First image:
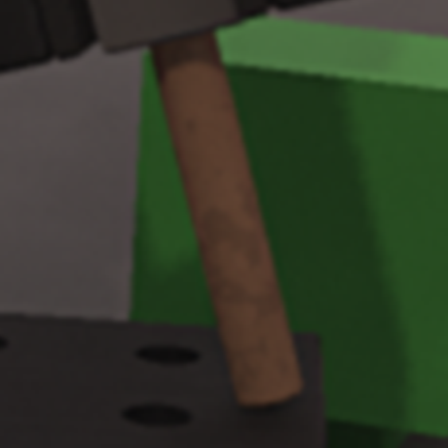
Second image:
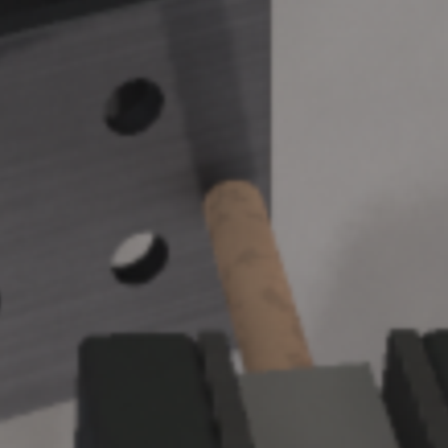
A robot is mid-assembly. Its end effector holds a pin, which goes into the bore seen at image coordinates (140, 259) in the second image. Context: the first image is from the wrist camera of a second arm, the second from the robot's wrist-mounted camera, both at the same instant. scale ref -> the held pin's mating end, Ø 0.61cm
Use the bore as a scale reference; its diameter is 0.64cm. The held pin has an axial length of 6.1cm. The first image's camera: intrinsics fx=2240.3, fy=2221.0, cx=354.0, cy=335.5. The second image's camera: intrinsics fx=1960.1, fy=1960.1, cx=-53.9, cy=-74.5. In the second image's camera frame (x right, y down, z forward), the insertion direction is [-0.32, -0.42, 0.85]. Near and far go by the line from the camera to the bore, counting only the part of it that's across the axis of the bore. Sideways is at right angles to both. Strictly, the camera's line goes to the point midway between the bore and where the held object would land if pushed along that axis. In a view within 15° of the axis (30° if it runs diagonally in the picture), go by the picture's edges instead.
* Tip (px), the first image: [270, 396]
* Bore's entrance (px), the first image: [157, 415]
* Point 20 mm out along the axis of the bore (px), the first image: [169, 198]
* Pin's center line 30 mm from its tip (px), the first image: [191, 79]
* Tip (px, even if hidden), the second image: [232, 203]
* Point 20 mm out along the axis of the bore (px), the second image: [226, 379]
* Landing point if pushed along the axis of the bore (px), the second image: [228, 198]
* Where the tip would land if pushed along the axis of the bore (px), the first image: [270, 406]
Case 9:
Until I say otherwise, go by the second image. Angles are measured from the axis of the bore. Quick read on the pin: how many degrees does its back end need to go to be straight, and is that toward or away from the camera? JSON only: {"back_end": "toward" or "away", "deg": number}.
{"back_end": "away", "deg": 11}
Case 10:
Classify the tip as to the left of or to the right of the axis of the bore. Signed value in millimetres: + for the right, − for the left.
+11.0
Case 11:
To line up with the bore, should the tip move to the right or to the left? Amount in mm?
Left, 11.0 mm
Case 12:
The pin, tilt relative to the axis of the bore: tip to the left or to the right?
Right
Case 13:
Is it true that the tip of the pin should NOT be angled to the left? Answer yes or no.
no
